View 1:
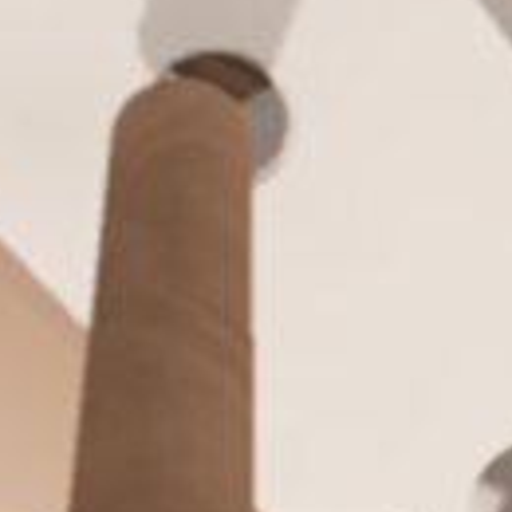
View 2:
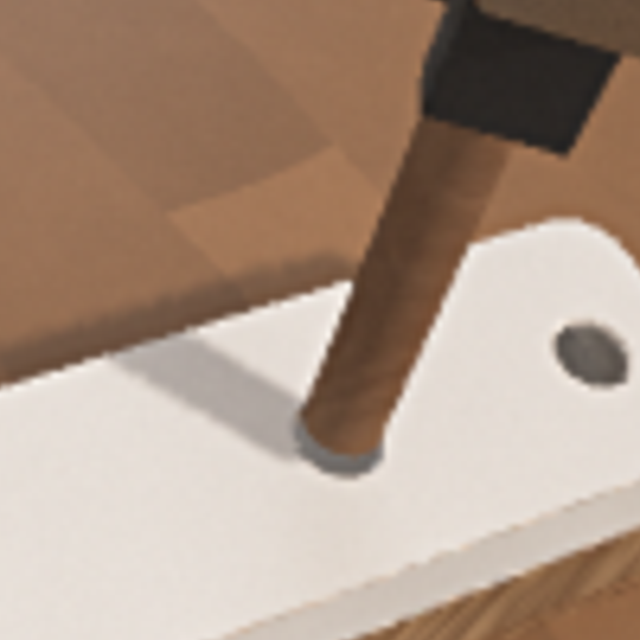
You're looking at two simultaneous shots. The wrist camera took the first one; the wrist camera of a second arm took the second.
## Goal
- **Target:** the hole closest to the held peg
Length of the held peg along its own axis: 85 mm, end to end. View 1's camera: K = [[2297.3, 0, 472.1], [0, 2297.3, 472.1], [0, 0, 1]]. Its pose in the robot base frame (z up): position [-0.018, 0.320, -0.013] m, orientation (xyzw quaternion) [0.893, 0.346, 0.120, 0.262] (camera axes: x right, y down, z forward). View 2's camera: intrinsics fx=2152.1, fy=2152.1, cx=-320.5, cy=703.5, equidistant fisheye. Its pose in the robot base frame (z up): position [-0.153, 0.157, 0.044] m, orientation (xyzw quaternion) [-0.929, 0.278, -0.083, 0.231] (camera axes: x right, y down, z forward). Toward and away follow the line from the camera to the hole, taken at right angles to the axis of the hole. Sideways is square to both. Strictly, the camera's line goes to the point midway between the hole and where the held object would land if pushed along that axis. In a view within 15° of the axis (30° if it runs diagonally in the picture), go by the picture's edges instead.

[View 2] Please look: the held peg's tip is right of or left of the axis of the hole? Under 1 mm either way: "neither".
neither
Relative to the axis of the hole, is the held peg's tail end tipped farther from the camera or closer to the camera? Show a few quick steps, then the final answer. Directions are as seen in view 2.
Tip at [342, 422]
50 mm back along its center line: [449, 171]
If it were straight, that would be at [450, 186]
The difference has a component of 12.8 px farther from the camera
At about 5.39 px/mm, that's 12.8 / 5.39 = 2.4 mm
Its tail end leans asin(2.4 / 50) = 3° that way, so its tip points closer to the camera
Answer: Farther
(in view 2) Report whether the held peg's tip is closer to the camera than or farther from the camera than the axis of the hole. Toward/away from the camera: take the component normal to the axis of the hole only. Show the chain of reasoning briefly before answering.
View 2: tip at [342, 422], hole at [338, 438]
View 1: tip at [181, 144], hole at [215, 122]
Let g be the gap along the axis, d the offset away from view 2's camera, and s the offset to the right in view 2
s ≈ -0.4 mm
In view 2 it looks 2.3 mm out along the axis: 0.64 g + 0.77 d = 2.3
In view 1 it looks -2.6 mm across the axis (right is positive): 1.0 d - 0.1 s = -2.6
Solving: g = 6.8 mm, d = -2.6 mm
Answer: Closer
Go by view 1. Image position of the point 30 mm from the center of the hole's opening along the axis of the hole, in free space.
[191, 290]
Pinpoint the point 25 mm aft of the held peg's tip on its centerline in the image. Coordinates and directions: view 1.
[174, 286]
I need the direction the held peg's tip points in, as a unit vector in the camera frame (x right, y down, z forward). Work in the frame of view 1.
[-0.08, -0.55, 0.83]
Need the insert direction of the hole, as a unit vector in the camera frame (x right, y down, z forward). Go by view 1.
[-0.03, -0.55, 0.83]
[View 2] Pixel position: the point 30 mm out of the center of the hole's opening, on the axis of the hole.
[399, 308]
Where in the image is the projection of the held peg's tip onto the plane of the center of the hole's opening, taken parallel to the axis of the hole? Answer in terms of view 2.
[329, 449]
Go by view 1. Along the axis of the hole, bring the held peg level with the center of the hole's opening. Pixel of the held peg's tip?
[186, 110]
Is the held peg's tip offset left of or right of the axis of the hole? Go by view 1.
Left
